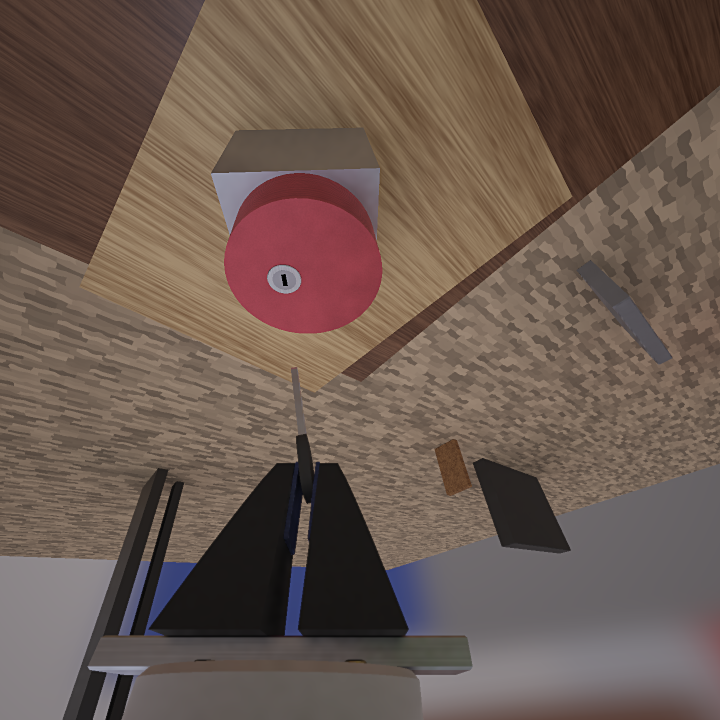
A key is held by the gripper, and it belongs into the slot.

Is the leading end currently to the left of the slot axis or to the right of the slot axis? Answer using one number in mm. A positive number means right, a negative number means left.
8.2
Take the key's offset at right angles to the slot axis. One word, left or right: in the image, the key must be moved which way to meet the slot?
left
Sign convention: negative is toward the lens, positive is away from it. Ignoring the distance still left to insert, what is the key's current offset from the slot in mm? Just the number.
-8.0
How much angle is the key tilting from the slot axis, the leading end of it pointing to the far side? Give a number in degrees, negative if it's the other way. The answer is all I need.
-4
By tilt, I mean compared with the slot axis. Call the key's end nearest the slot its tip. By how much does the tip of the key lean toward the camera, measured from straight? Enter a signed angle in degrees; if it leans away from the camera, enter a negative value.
4°
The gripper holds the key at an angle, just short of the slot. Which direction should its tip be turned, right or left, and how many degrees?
Right, 8 degrees
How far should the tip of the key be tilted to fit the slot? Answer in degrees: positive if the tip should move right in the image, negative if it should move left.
+8°
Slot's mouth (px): (284, 280)
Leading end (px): (294, 368)
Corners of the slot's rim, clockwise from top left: (280, 274), (285, 274), (287, 285), (283, 286)
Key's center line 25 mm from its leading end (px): (300, 419)
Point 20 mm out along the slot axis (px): (282, 300)
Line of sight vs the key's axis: 55°
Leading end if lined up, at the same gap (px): (274, 379)
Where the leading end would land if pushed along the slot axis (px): (299, 270)
